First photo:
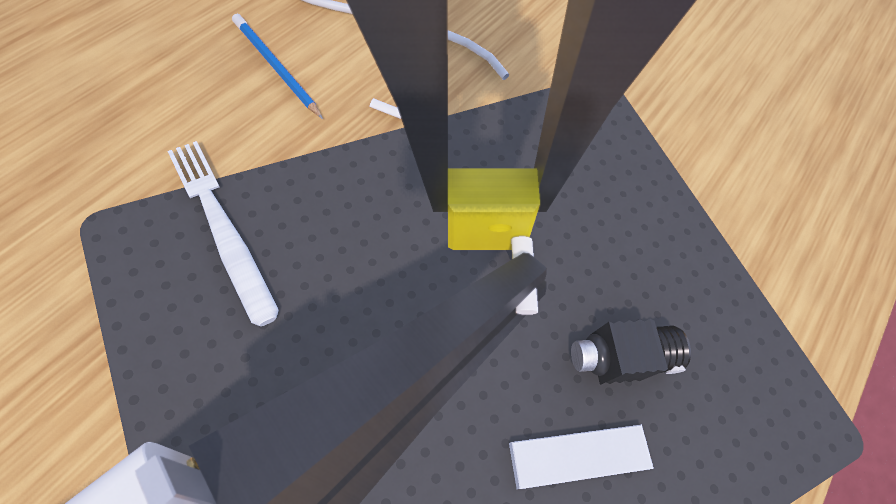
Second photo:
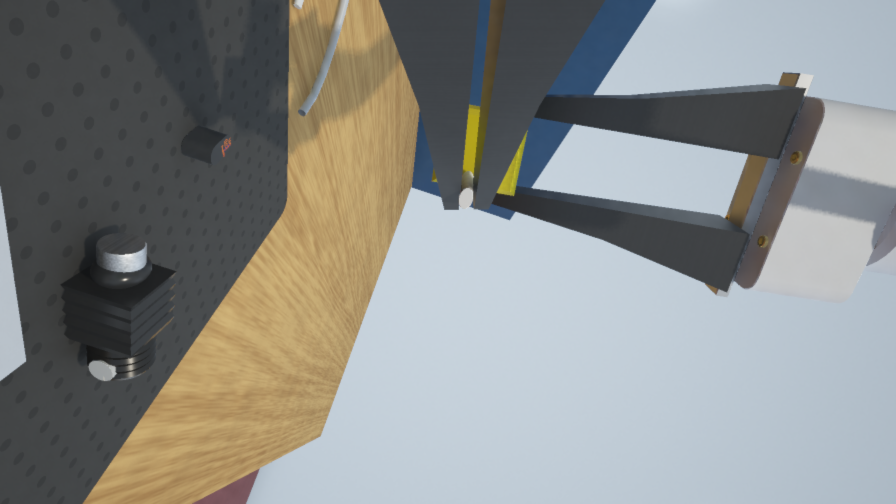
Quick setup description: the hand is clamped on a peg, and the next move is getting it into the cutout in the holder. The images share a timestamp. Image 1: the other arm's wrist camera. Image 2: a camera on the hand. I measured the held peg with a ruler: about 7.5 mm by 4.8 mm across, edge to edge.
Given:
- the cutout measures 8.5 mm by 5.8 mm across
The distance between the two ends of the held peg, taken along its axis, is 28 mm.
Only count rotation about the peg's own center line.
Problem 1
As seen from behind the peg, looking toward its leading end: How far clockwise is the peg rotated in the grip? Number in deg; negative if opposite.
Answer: 14
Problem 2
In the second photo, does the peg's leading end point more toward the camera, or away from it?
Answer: Away
